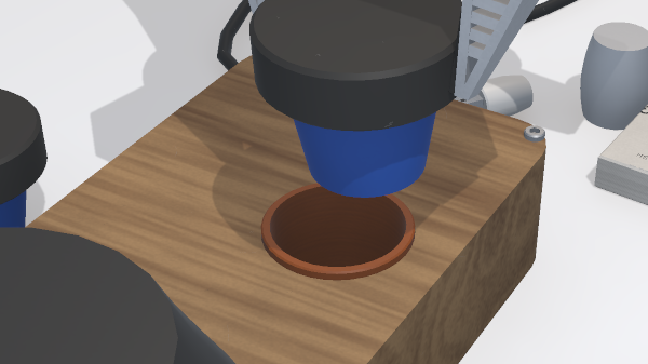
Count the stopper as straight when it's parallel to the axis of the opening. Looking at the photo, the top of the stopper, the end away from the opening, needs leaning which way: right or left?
right

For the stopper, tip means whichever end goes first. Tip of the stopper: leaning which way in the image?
Right

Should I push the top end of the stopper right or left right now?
Right

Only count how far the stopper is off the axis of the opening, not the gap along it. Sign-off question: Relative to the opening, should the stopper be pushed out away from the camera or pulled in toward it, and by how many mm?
Out away from the camera, 12.8 mm

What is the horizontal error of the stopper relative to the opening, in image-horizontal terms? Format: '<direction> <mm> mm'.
right 6.8 mm
